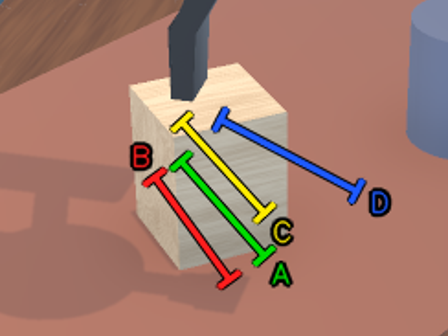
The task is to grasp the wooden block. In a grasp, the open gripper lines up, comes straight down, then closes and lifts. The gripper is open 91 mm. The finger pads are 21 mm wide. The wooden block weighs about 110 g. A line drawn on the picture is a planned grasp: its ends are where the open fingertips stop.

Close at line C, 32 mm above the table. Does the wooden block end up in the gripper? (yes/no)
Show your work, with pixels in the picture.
Open fingertips: (181, 122) and (264, 212)
Way in: clear.
The fingers overlap it by 35 mm from their tips.
Width at the pads: 51 mm
Once gripped, the pads press on it head-on.
Weight: about 110 g
Center of mass: (209, 165), 6 mm horizontally from the middle of where it's gripped
The pads can hold that.
Answer: yes
